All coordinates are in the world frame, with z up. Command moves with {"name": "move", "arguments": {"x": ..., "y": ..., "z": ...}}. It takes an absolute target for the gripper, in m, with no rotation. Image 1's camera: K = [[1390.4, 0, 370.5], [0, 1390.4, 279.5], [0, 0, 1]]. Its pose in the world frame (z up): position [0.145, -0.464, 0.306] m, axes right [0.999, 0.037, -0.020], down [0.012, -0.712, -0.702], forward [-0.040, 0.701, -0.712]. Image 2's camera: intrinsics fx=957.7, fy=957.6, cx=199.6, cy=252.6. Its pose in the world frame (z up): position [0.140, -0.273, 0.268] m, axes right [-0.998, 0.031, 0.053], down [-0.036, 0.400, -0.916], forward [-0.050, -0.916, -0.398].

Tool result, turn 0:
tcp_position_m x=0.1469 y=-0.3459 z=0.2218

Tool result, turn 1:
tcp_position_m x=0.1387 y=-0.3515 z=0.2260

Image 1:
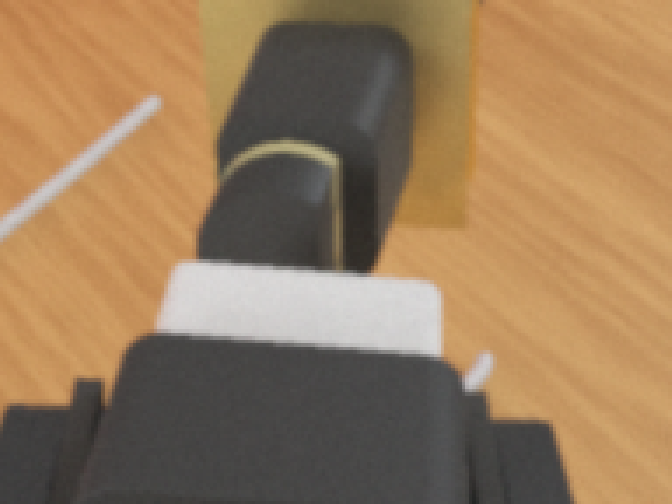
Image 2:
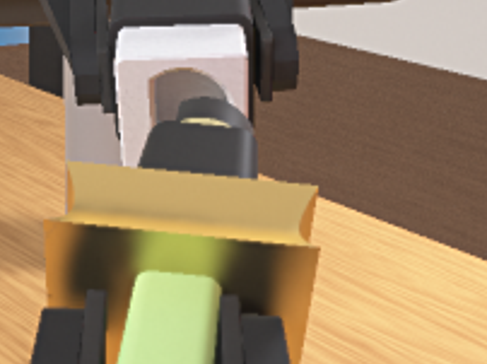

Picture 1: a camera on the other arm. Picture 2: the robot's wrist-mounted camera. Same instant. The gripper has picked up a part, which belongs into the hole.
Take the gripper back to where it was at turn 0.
{"name": "move", "arguments": {"x": 0.1469, "y": -0.3459, "z": 0.2218}}
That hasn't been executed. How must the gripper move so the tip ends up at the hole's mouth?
{"name": "move", "arguments": {"x": 0.1414, "y": -0.3625, "z": 0.2258}}
